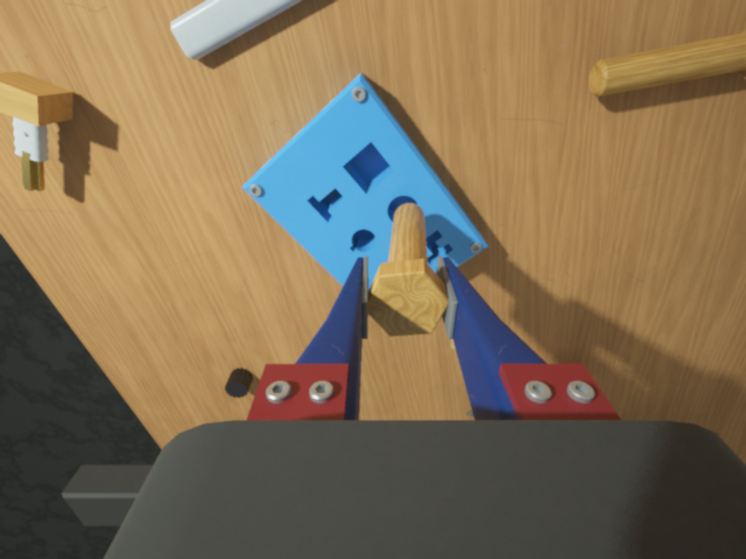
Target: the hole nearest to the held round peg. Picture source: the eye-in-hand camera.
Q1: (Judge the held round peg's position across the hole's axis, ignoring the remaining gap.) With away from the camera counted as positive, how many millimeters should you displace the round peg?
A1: 1.3 mm
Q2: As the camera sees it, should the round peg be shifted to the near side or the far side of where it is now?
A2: the far side
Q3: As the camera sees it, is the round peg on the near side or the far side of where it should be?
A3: the near side
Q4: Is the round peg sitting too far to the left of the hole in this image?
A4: No
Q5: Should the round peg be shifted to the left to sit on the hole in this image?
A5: Yes
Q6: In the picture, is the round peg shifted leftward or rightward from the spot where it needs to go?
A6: It's shifted rightward.
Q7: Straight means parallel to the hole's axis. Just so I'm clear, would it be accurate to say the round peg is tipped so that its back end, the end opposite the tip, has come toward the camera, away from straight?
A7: Yes
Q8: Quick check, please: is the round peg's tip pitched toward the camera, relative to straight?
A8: No
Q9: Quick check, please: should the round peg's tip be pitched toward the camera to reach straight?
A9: Yes
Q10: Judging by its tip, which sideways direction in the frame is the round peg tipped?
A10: Right
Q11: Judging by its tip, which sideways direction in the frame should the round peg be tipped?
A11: Left
